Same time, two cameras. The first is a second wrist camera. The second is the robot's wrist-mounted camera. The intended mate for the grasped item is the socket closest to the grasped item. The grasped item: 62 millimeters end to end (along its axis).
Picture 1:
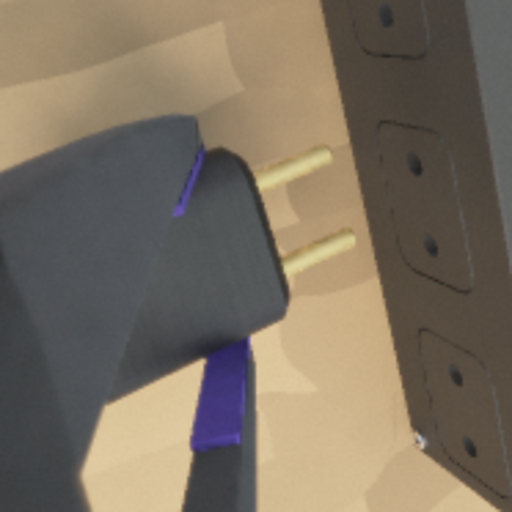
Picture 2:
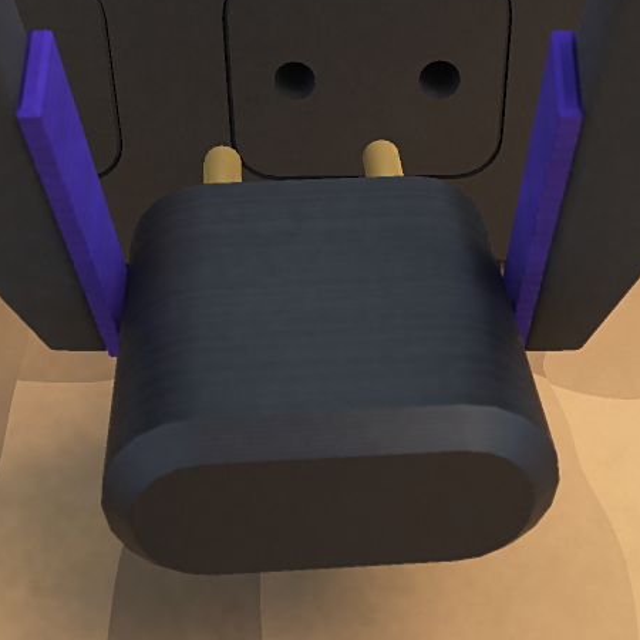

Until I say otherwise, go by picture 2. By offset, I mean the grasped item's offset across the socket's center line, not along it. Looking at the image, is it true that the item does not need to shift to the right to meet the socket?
No

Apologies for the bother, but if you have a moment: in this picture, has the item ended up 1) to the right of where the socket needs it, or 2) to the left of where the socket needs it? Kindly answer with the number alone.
2

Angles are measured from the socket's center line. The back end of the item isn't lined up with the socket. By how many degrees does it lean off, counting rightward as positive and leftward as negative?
+4°

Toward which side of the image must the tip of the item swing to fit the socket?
Right

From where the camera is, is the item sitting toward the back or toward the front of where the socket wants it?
back
